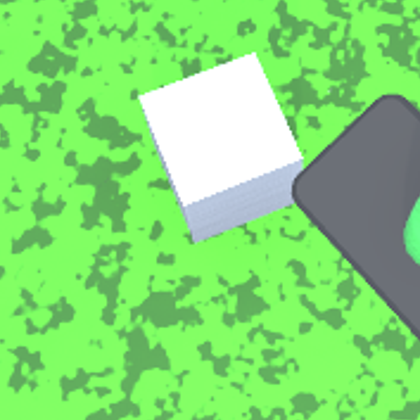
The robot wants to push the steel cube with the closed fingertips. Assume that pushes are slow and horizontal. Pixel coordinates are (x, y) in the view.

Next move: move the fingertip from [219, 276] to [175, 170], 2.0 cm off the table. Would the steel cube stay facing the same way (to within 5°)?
No.
